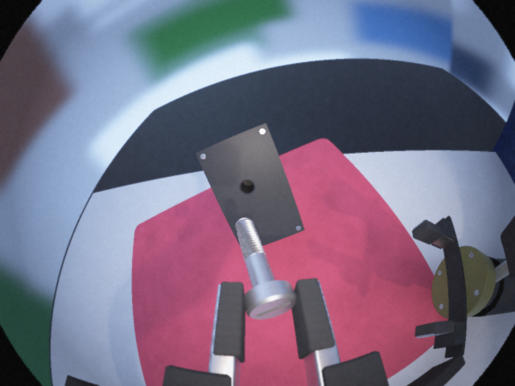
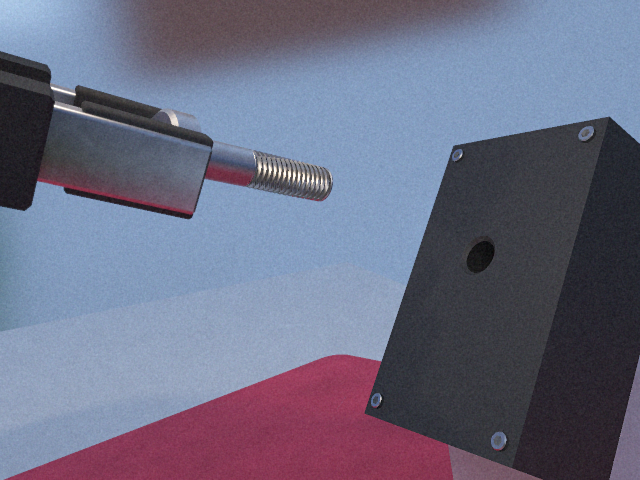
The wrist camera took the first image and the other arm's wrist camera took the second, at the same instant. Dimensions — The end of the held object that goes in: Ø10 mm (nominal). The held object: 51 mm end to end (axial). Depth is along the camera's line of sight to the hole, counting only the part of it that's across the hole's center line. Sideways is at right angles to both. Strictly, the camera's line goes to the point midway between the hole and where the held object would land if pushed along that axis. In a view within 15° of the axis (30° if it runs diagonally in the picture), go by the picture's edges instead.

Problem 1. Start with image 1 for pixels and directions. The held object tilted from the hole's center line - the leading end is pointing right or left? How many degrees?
Left, 13.4°

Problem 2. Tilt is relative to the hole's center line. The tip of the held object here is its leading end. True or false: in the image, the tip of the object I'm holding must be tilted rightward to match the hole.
True
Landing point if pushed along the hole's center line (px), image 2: [468, 269]

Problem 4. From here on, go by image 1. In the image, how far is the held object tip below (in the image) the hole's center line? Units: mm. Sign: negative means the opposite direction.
5.5

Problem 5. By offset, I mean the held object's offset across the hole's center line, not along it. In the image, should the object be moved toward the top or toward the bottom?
Top

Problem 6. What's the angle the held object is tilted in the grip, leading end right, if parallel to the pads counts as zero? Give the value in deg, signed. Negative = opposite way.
-13.3
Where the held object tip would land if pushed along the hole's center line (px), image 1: [247, 193]
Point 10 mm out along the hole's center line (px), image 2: [457, 242]
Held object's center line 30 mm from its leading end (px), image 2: [231, 164]
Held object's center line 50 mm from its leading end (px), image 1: [272, 307]
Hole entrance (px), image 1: [247, 187]
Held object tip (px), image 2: [322, 184]

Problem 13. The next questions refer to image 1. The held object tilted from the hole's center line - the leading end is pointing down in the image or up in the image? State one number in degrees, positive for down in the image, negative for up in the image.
-13.1
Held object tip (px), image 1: [244, 224]
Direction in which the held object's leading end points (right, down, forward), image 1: [-0.25, -0.47, 0.85]
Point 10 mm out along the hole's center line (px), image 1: [246, 190]
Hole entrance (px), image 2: [477, 255]

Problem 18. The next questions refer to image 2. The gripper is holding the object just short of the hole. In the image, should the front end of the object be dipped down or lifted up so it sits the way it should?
down

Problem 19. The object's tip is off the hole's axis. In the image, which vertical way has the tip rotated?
Up
